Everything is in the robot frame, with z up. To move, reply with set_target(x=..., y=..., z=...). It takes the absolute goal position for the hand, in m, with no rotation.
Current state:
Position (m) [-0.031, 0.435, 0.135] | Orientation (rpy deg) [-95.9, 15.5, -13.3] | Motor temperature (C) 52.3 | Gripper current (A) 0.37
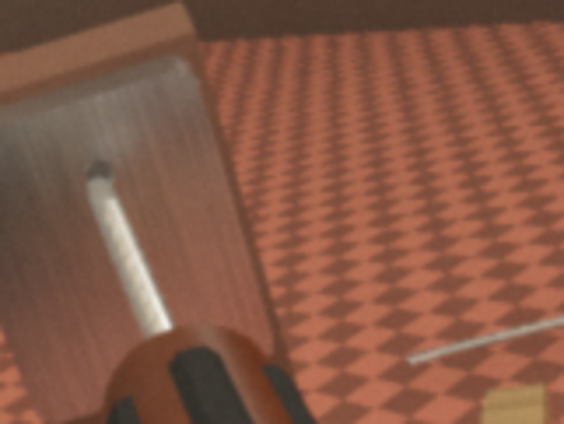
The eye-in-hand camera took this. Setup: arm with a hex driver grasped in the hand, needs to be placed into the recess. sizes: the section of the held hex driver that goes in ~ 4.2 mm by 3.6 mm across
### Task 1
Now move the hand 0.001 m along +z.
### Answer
set_target(x=-0.031, y=0.435, z=0.136)
